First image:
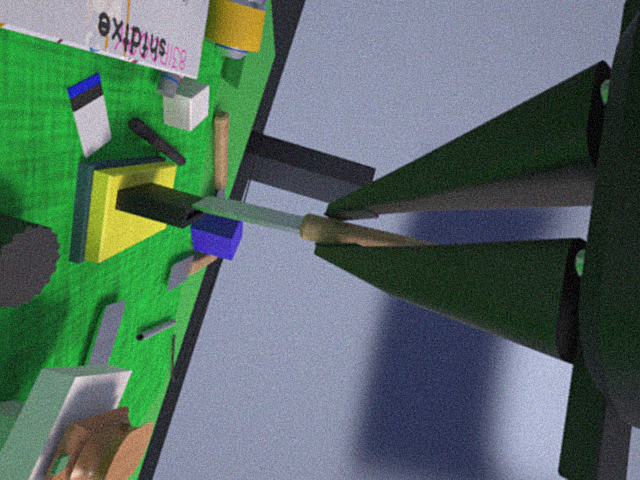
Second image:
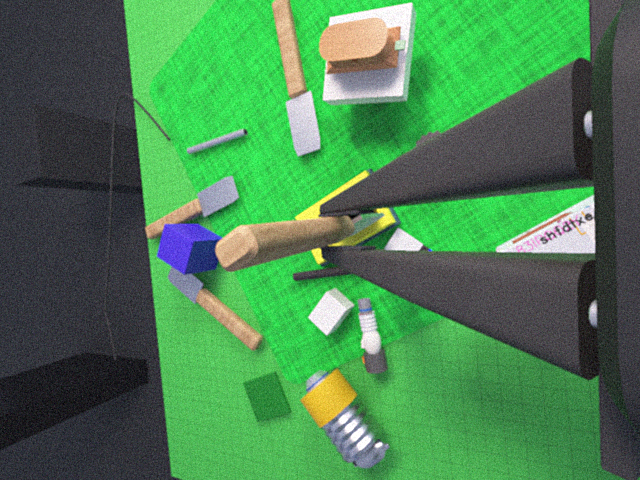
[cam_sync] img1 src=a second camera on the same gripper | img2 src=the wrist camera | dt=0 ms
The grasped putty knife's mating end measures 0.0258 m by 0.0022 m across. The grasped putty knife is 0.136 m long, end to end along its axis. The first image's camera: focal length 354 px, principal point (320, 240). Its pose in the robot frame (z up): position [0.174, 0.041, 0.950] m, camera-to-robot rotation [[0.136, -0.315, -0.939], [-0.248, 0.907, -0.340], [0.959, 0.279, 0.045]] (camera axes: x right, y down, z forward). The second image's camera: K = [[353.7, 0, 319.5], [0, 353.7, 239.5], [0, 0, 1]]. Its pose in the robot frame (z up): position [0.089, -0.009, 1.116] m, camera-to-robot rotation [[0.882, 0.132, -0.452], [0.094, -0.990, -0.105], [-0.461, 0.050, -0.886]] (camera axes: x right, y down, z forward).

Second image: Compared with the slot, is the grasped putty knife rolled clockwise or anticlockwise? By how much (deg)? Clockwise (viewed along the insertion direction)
Anticlockwise, 1 degree

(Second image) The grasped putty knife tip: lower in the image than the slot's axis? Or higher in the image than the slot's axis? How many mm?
Lower, 1.3 mm

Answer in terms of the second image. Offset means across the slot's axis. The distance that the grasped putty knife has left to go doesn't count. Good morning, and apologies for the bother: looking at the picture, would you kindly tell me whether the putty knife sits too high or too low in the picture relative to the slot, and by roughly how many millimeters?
Too low, by 1.3 mm

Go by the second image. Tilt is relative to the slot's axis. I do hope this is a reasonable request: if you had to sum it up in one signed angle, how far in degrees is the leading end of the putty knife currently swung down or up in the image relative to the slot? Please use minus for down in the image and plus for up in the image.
+3°

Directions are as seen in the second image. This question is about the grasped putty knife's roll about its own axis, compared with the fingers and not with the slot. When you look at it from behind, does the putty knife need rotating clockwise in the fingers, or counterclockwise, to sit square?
clockwise

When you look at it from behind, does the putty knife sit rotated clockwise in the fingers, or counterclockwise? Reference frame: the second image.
counterclockwise

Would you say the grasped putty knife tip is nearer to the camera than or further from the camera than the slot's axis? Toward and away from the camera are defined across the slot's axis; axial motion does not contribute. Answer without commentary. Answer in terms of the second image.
Nearer

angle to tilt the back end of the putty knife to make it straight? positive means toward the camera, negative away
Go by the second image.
-2°
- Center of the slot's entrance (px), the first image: (196, 212)
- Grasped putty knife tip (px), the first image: (200, 201)
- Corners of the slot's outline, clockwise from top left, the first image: (187, 214), (206, 204), (204, 211), (185, 222)
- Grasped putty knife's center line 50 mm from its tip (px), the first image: (302, 225)
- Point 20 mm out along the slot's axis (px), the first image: (232, 223)
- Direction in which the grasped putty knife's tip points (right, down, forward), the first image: [-0.97, -0.23, -0.03]
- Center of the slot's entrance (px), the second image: (340, 222)
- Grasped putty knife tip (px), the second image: (370, 223)
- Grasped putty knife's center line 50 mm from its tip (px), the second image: (340, 229)
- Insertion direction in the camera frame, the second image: [0.46, -0.05, 0.89]
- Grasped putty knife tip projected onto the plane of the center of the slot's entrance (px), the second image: (374, 223)
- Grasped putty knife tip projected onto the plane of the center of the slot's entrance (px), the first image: (185, 196)

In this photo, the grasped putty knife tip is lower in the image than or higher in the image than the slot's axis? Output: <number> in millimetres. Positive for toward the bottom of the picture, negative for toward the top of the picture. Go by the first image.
-6.3
